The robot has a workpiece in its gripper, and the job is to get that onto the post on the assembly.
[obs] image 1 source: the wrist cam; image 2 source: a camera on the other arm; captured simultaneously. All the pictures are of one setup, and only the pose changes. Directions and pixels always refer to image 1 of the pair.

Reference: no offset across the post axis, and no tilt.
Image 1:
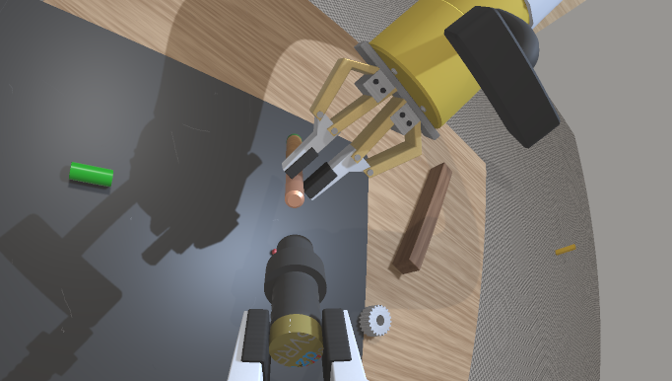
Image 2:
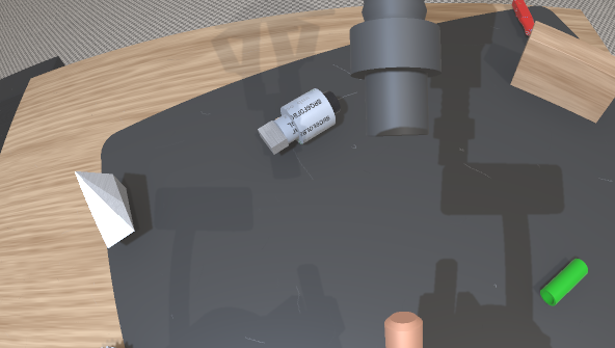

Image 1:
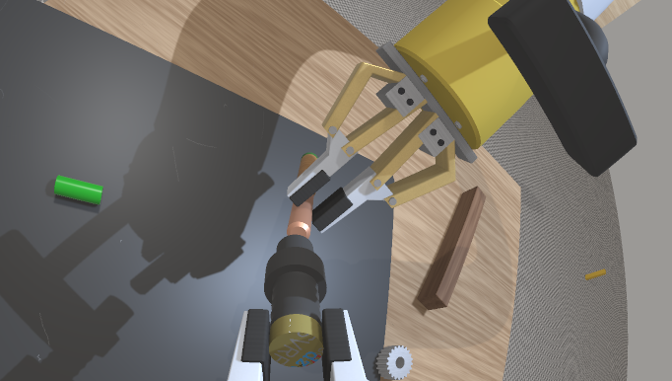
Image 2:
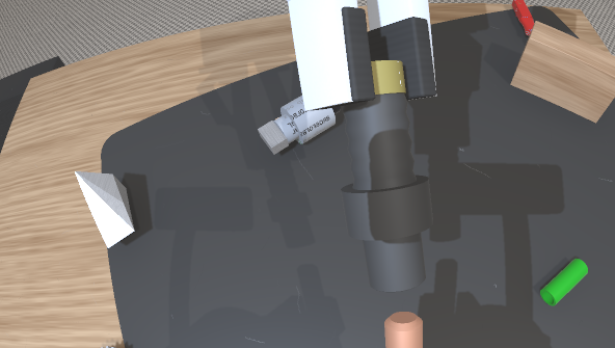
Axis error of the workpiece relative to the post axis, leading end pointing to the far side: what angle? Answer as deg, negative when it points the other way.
-2

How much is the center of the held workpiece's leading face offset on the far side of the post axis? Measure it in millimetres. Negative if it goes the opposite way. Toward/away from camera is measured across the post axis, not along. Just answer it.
2.9

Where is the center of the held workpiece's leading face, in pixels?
(294, 250)

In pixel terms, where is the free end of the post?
(298, 234)

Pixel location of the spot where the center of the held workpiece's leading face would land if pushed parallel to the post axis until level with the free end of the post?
(296, 238)

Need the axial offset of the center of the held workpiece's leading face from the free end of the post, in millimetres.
12.7 mm
